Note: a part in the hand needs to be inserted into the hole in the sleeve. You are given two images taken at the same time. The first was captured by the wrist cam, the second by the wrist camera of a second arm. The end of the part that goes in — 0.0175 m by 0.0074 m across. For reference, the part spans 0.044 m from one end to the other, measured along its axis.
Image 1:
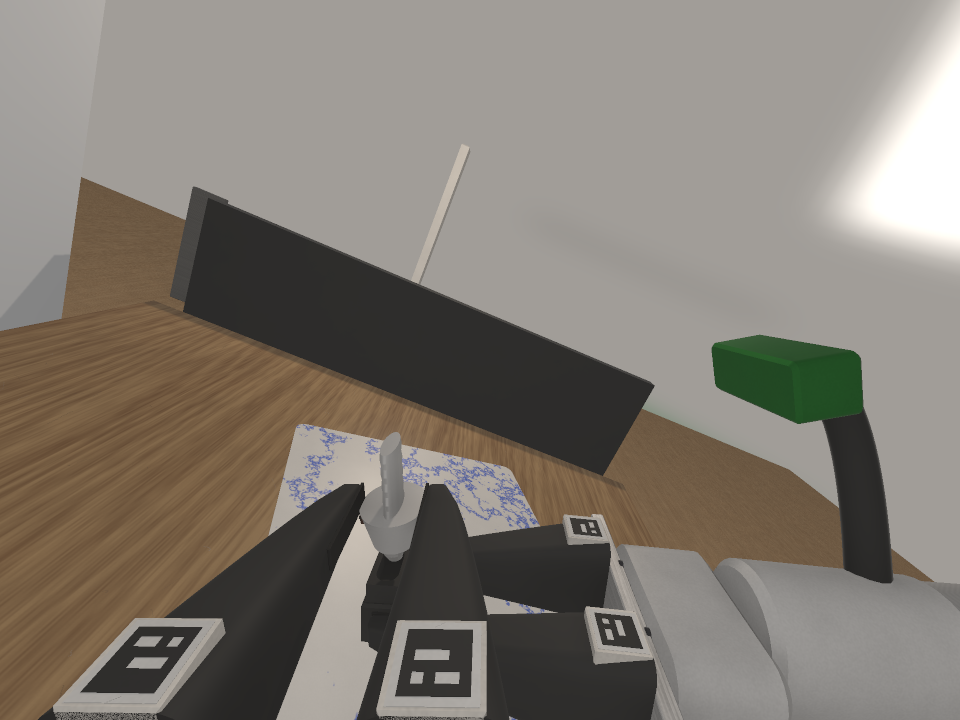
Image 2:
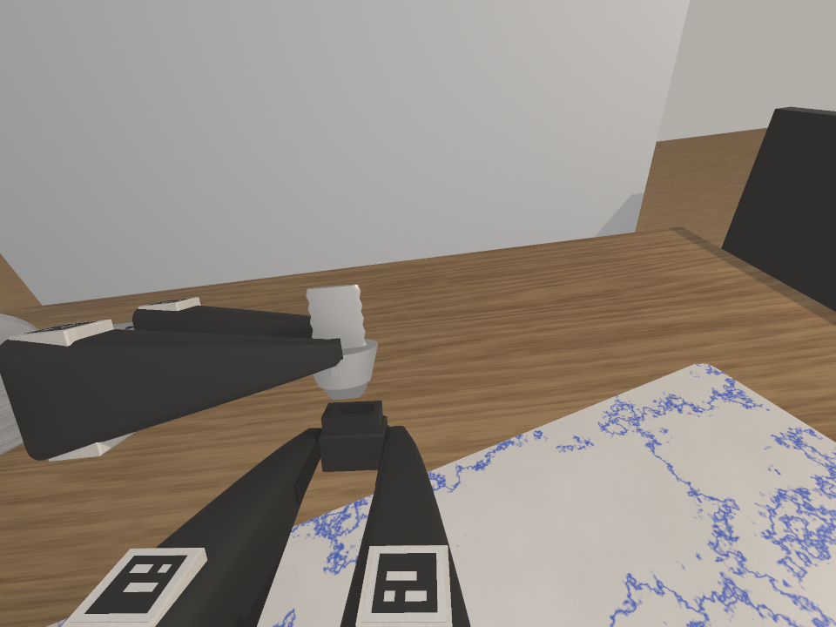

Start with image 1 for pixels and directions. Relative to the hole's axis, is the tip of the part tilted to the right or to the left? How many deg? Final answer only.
Right, 3.6°

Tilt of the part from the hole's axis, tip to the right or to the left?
Right

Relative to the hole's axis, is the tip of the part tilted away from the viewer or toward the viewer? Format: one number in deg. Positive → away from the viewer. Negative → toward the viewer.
1.6

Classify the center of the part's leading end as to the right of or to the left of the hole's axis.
Right

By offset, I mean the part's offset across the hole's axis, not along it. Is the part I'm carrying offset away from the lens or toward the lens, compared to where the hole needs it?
It's offset toward the lens.

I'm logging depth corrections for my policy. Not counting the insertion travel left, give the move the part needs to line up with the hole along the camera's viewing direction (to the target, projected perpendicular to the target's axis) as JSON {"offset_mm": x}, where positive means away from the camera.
{"offset_mm": 1.8}

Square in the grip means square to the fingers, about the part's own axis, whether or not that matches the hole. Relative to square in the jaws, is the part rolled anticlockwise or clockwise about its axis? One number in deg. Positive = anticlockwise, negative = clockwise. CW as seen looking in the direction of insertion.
0.0
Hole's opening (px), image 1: [391, 563]
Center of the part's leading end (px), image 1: [397, 550]
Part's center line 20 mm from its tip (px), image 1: [394, 503]
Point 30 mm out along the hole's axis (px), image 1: [391, 492]
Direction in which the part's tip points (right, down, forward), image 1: [0.01, 0.97, 0.25]
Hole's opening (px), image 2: [352, 408]
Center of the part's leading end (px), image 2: [346, 396]
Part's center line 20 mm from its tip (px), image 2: [340, 347]
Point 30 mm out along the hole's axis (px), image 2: [345, 339]
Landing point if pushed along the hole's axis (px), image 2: [348, 412]
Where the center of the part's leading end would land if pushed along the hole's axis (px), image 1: [397, 566]
